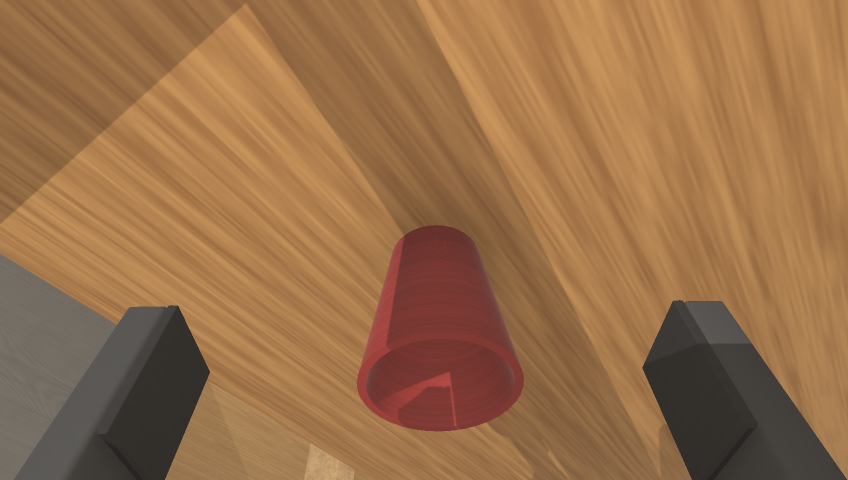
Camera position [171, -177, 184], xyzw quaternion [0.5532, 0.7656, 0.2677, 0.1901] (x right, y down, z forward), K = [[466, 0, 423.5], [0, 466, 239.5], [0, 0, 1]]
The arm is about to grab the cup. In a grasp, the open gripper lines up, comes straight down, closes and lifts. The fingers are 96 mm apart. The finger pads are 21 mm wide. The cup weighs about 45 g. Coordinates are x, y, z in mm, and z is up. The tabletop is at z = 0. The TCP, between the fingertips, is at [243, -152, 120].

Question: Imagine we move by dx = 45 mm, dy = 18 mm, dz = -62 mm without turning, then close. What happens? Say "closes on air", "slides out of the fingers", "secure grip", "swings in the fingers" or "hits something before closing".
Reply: slides out of the fingers

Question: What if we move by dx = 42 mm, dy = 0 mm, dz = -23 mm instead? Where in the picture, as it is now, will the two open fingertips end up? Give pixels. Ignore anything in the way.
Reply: [220, 366] and [541, 362]

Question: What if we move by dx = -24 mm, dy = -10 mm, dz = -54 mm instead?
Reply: [234, 116] and [596, 112]

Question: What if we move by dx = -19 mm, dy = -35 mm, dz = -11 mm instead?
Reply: [29, 194] and [537, 189]

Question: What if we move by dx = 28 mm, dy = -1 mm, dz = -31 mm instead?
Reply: [230, 314] and [553, 310]
